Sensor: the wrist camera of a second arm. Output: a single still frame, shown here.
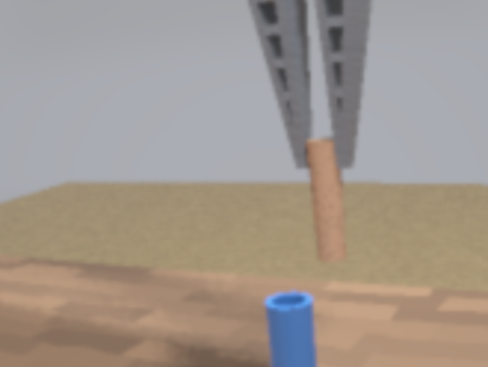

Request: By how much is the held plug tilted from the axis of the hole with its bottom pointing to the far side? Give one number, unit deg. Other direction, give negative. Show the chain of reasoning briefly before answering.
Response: If it were straight, the held plug would be seen about 73° from end-on
It's seen about 75° from end-on
Its tail end leans 75 - 73 = 2° to the far side, so its bottom points to the near side
Answer: -2
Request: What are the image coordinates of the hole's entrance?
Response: [288, 300]
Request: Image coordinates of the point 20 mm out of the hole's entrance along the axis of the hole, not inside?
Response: [284, 243]
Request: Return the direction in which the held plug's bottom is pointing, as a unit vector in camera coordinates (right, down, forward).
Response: [0.09, 0.97, 0.21]
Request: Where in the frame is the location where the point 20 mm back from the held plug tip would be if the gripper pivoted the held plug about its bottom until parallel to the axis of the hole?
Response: [328, 205]
